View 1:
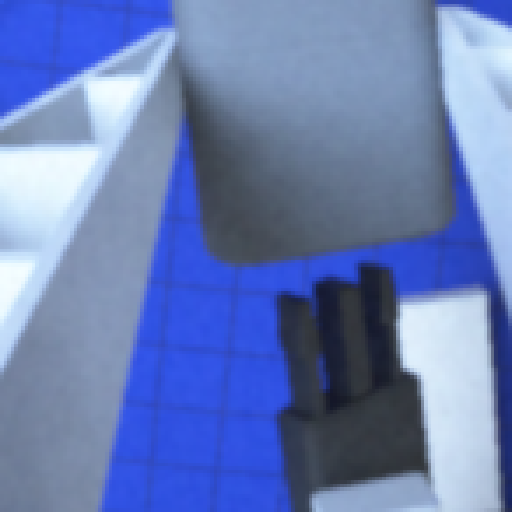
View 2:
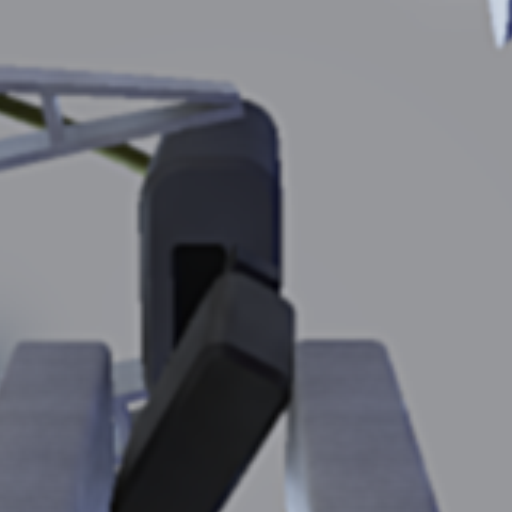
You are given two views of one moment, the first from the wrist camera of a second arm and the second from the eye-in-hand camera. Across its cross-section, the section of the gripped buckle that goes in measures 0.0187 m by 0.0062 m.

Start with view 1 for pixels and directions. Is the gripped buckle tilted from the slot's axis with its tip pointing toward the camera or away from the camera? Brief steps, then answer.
Tip at [334, 281]
30 mm back along its center line: [358, 460]
If it were straight, that would be at [356, 456]
The difference has a component of 3.6 px toward the camera
At about 3.33 px/mm, that's 3.6 / 3.33 = 1.1 mm
Its rear end leans asin(1.1 / 30) = 2° that way, so its tip points away from the camera
=> away
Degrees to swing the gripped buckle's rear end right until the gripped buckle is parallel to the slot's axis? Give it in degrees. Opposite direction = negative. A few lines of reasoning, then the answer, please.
Tip at [334, 281]
30 mm back along its center line: [358, 460]
If it were straight, that would be at [356, 456]
The difference has a component of 1.5 px right
At about 6.73 px/mm, that's 1.5 / 6.73 = 0.2 mm
Its rear end leans asin(0.2 / 30) = 0° that way
=> 0
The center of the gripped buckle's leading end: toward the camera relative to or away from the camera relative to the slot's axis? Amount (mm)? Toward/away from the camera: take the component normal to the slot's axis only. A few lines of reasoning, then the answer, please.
View 1: tip at [334, 281], slot at [310, 241]
View 2: tip at [223, 315], slot at [199, 318]
Let g be the gap along the axis, d the offset away from view 1's camera, and s the offset to the right in view 1
s ≈ 2.6 mm
In view 1 it looks 6.1 mm out along the axis: 0.94 g - 0.34 d = 6.1
In view 2 it looks 2.7 mm across the axis (right is positive): 0.96 d - 0.27 s = 2.7
Solving: g = 7.8 mm, d = 3.5 mm
=> away, 3.5 mm
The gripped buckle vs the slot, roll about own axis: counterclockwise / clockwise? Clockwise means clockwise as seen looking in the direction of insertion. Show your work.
Across its tip, its midline runs from [287, 299] to [378, 263]
Matched to the slot, that would run from [276, 290] to [392, 270]
So it's rolled about 29° clockwise
=> clockwise
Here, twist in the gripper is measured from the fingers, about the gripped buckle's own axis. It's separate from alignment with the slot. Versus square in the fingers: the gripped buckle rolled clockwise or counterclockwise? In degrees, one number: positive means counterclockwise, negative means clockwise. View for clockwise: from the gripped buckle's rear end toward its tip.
-29
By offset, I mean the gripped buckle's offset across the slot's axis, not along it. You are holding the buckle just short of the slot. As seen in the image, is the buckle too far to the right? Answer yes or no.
Yes
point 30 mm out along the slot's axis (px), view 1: [334, 427]
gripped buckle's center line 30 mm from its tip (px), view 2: [202, 420]
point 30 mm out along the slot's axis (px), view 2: [186, 417]
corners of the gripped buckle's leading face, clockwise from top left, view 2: [234, 243], [281, 269], [212, 385], [166, 361]
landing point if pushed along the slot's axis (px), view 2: [225, 294]
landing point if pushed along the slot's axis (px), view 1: [328, 231]
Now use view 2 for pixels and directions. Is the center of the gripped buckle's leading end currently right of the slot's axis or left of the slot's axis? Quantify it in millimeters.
right, 2.8 mm
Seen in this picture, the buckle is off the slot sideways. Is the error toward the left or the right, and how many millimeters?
Toward the right, 2.8 mm
